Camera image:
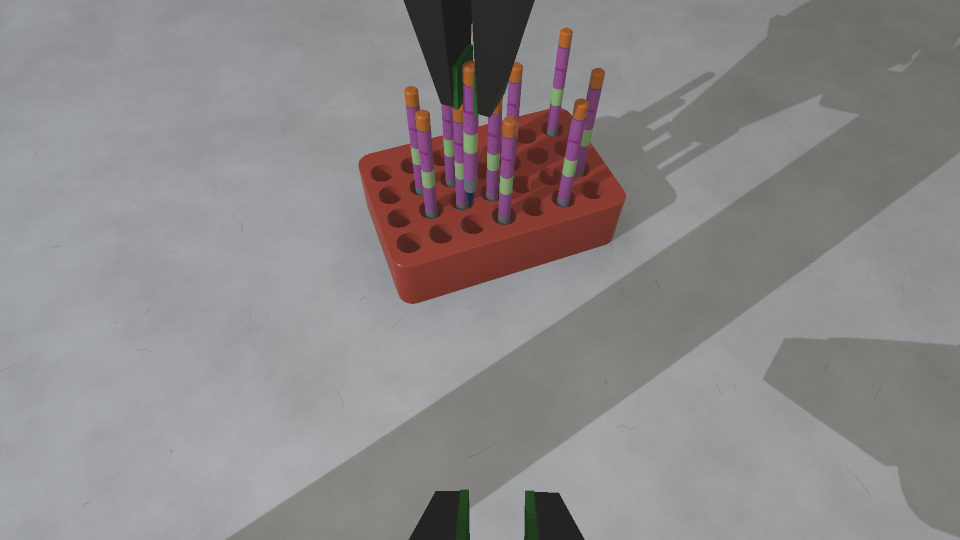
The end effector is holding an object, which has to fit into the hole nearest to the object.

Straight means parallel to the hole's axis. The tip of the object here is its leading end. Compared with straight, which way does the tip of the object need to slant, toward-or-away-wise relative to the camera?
Toward the camera
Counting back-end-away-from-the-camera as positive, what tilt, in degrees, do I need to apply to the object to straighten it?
2 degrees
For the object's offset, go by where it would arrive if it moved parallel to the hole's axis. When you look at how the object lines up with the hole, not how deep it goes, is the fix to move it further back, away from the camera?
No
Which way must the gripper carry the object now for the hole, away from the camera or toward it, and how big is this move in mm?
Toward the camera, 2.8 mm.
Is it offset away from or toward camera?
Away
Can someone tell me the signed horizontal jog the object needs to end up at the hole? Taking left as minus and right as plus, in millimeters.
+1.6 mm
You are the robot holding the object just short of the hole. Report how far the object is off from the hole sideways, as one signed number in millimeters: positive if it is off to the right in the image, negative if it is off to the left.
-1.6 mm
